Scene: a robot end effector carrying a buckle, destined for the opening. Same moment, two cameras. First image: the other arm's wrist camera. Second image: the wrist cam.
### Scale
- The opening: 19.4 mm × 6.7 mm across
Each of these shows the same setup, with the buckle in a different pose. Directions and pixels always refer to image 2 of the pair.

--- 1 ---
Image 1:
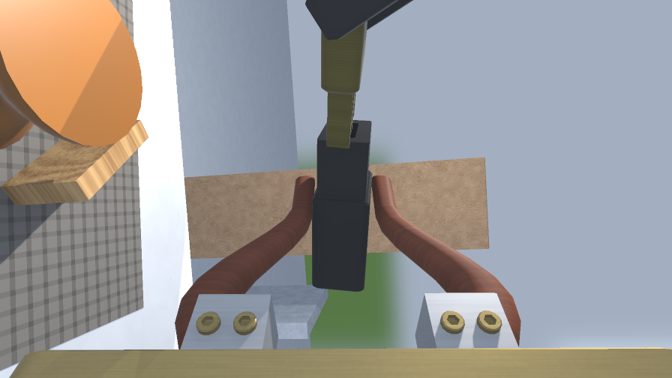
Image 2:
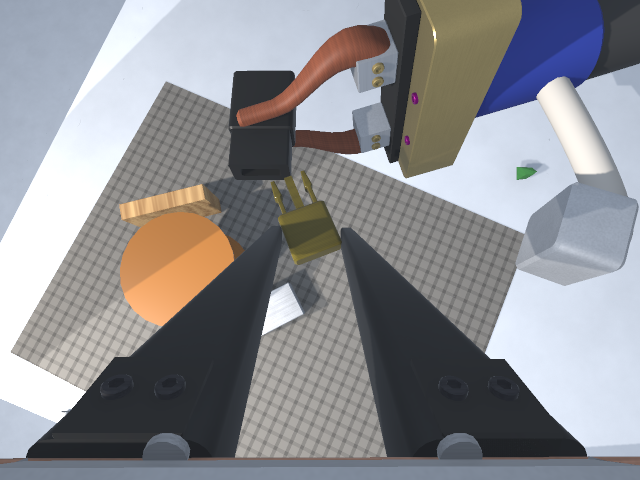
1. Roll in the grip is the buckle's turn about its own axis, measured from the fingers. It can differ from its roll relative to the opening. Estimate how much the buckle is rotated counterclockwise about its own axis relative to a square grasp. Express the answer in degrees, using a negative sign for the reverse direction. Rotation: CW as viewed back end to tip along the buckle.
4
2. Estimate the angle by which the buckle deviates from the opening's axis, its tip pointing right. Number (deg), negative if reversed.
-21
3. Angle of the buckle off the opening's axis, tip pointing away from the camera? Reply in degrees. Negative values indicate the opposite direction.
7

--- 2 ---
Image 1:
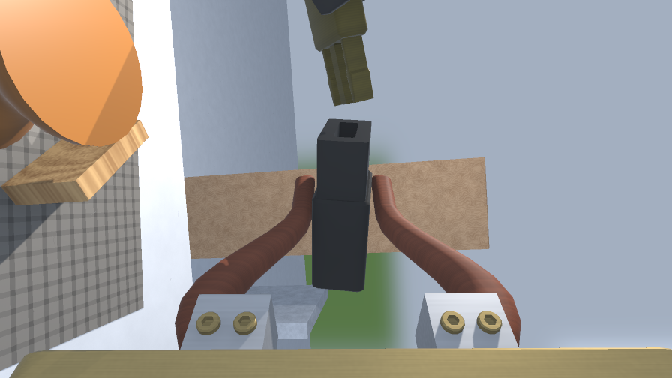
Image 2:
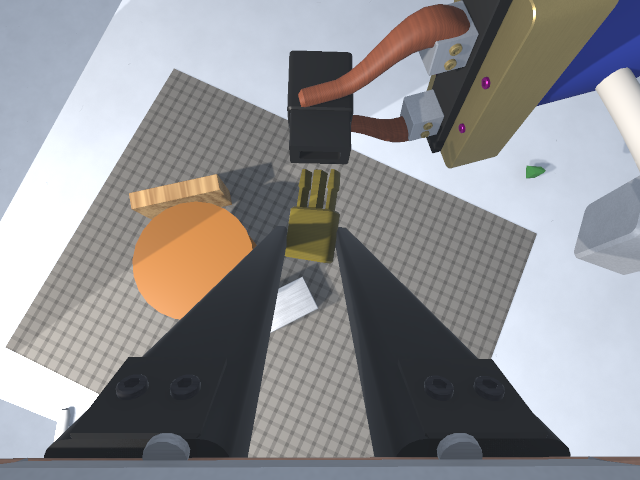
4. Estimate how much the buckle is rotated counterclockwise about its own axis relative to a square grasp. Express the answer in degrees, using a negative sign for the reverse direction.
31
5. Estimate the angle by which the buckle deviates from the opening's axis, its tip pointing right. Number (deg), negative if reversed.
8
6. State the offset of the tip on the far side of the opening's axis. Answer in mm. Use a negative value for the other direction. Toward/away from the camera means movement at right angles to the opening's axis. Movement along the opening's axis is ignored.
-2
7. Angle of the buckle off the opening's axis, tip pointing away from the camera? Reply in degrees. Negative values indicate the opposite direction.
-15

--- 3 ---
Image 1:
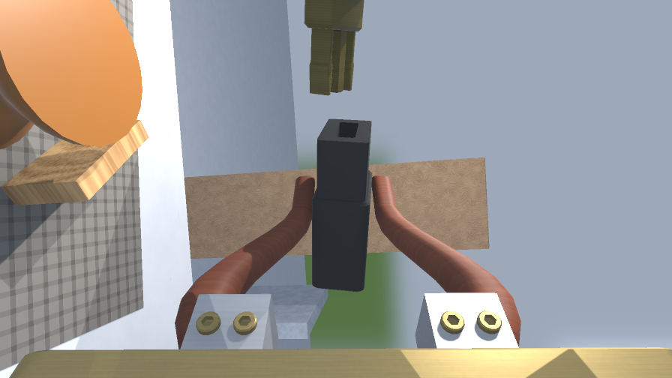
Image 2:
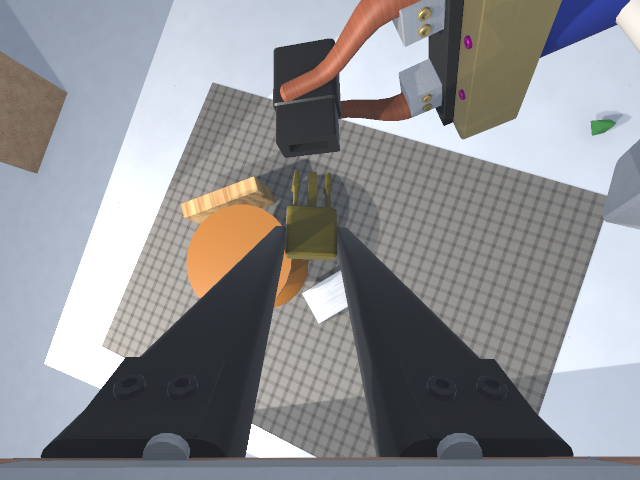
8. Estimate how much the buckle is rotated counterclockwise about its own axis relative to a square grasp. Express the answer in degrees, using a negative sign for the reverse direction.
-8
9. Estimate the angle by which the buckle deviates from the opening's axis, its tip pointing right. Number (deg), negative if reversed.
2
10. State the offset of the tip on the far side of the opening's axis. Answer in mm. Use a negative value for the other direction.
5
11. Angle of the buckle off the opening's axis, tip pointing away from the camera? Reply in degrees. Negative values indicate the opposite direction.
1
